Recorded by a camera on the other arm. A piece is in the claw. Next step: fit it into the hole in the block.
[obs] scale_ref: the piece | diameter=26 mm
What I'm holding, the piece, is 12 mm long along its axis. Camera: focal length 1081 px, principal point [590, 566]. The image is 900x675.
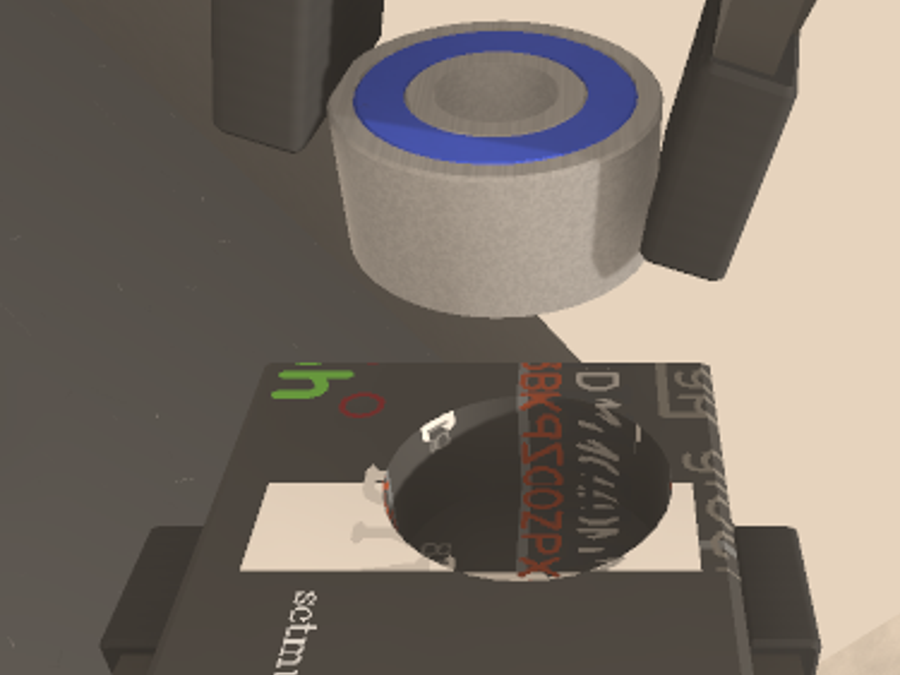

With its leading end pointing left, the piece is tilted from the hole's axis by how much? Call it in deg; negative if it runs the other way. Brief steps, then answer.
Leading end at [503, 225]
10 mm back along its center line: [497, 112]
If it were straight, that would be at [496, 107]
The difference has a component of 0.7 px right
At about 12.7 px/mm, that's 0.7 / 12.7 = 0.1 mm
Its rear end leans asin(0.1 / 10) = 1° that way, so its leading end points left
Final answer: 1
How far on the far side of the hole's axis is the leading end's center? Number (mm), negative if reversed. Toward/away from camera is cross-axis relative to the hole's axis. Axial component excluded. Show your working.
Leading end at [503, 225], hole at [528, 479]
Gap along the axis ≈ 20.7 mm
Pushed straight in, it lands at [515, 421]
Its miss has a component of 58.2 px farther from the camera
Scale that way ≈ 6.43 px/mm
Offset = 58.2 / 6.43 = 9.1 mm
Final answer: 9.1
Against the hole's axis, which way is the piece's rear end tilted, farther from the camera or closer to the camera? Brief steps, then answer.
If it were straight, the piece would be seen about 64° from end-on
It's seen about 58° from end-on
Its rear end leans 64 - 58 = 6° closer to the camera, so its leading end points farther from the camera
Final answer: Closer
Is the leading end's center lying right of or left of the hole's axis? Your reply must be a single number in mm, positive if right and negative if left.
-0.9
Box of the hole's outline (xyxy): [382, 396, 671, 580]
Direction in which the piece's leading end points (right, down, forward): [-0.01, 0.65, 0.76]
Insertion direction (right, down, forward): [0.00, 0.72, 0.70]
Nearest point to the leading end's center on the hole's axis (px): [517, 278]
